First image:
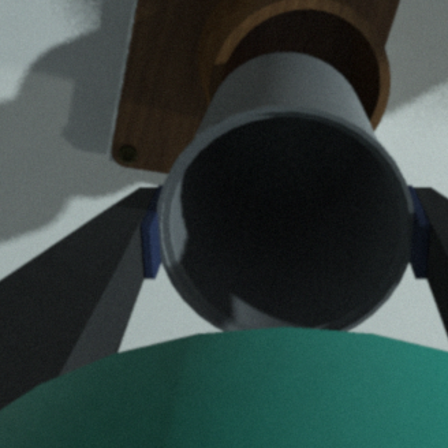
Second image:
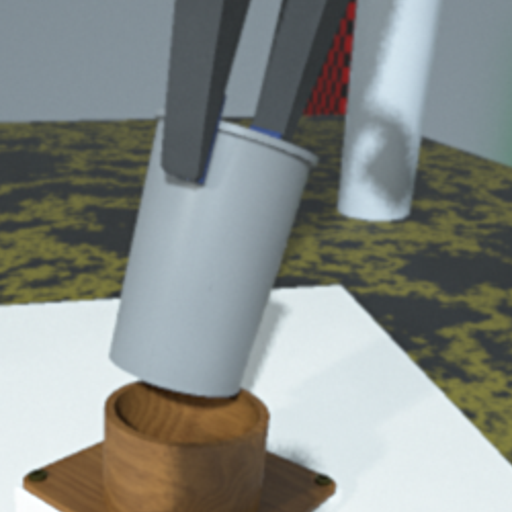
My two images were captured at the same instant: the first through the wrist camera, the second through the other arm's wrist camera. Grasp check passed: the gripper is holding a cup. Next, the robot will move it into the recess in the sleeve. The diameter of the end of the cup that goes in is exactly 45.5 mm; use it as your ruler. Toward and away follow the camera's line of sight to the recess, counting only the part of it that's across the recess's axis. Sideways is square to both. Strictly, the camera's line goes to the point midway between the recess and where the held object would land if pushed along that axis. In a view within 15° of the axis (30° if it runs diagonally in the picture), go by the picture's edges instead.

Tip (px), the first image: (285, 131)
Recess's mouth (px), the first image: (301, 91)
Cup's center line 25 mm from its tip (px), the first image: (285, 157)
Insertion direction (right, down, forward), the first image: [-0.20, -0.47, 0.86]
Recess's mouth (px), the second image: (187, 407)
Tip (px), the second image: (175, 370)
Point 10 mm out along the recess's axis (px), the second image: (189, 379)
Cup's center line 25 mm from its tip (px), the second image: (194, 299)
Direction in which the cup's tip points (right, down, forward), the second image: [-0.27, 0.92, 0.29]
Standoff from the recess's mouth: 9.0 mm
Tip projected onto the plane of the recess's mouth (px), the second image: (173, 394)
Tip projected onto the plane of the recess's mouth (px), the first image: (279, 120)
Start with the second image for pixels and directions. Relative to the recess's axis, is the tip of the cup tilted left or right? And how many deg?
11 degrees left
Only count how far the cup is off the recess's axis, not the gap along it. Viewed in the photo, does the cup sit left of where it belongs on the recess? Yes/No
Yes
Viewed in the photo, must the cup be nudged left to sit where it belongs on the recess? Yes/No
No
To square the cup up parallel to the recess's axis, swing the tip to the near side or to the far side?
Far side
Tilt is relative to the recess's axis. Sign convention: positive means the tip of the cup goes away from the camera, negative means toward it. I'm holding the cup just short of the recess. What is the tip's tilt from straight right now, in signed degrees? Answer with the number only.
-7
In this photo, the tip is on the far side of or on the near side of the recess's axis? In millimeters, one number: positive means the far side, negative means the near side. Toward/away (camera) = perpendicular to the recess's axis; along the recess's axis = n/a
9.6
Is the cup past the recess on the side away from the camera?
Yes
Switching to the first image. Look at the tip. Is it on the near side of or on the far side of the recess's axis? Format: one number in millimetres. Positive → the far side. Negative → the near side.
4.3
